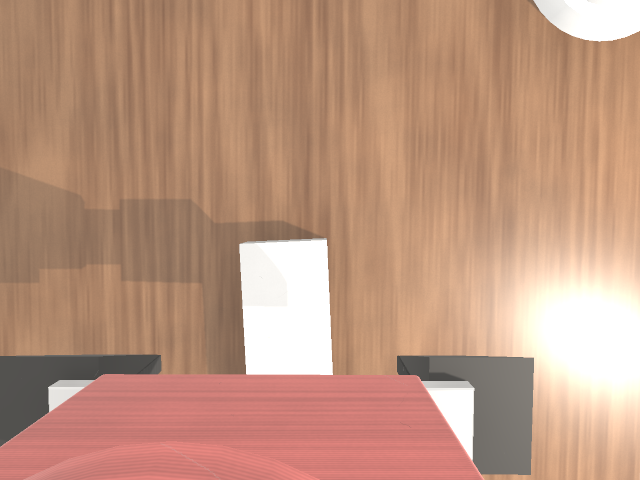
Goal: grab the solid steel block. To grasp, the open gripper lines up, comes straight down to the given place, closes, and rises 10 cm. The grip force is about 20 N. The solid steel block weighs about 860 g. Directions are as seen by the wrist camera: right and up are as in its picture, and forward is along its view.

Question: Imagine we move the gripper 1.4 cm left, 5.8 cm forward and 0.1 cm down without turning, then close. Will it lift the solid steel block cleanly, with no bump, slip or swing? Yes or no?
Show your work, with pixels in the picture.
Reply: Open fingertips: [178, 331] and [352, 332]
Their height above the table: 1.3 cm
Way in: clear.
The fingers overlap it by 1.1 cm from their tips.
Width at the pads: 4.6 cm
Once gripped, the pads press on it head-on.
Weight: about 860 g
Center of mass: [289, 328], 0.2 cm horizontally from the middle of where it's gripped
The pads can hold that.
Answer: Yes
